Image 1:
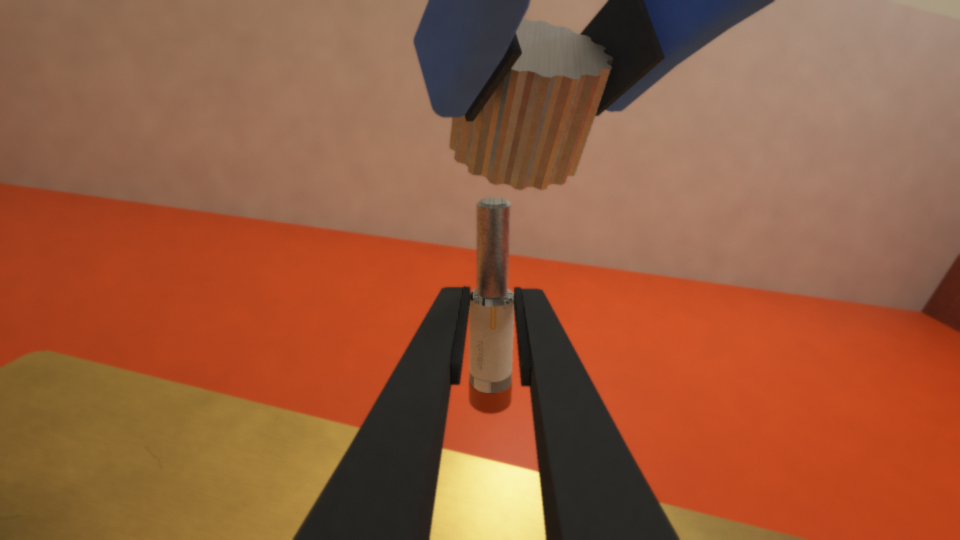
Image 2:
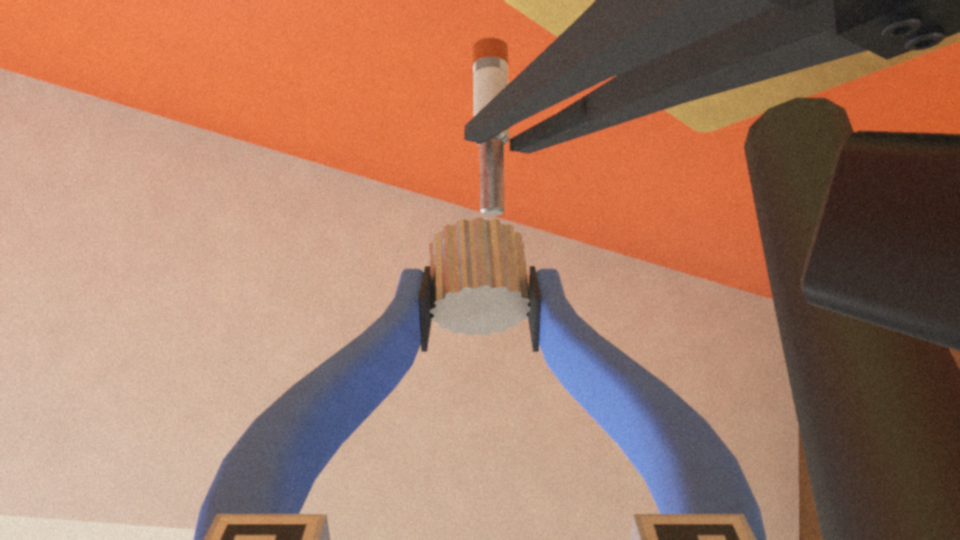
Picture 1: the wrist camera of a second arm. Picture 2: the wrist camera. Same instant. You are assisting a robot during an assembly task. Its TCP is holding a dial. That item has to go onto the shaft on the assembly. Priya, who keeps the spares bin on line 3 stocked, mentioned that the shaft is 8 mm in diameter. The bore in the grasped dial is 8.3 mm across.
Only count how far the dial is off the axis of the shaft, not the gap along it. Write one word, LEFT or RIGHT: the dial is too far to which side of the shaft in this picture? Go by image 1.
RIGHT

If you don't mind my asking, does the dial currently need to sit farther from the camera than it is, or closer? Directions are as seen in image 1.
closer

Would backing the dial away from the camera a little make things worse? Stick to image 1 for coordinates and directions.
Yes

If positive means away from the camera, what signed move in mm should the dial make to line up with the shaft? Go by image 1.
-3 mm

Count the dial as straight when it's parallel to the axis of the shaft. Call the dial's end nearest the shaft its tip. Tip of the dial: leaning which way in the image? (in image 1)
Left

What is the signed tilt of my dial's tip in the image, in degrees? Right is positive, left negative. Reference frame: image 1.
-9°

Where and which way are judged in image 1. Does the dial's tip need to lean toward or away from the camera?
It needs to lean toward the camera.

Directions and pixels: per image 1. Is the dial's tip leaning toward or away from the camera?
It's leaning away from the camera.

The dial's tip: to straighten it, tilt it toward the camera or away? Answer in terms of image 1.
Toward, by 21°.
